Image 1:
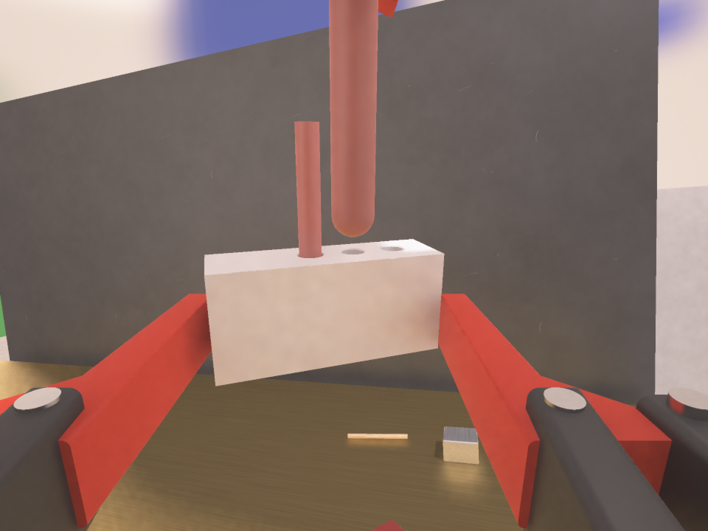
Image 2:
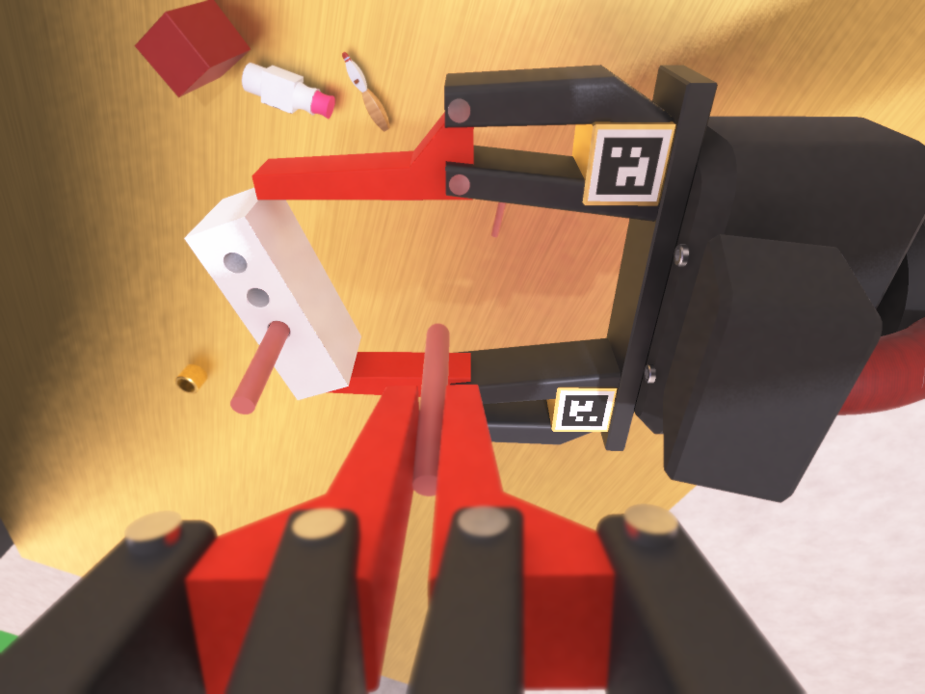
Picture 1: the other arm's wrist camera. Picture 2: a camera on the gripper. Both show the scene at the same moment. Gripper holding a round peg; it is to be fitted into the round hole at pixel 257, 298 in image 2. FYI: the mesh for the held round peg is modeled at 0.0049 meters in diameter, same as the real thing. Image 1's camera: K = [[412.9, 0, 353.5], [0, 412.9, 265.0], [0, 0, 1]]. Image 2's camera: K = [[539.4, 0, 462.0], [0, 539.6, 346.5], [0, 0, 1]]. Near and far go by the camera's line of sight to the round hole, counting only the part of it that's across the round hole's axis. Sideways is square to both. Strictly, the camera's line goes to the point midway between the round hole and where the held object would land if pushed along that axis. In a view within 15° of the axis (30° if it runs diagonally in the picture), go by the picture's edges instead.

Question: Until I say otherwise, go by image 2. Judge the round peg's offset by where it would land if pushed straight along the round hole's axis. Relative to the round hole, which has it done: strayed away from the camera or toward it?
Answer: toward

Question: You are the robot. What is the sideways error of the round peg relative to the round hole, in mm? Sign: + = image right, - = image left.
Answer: +39.7 mm
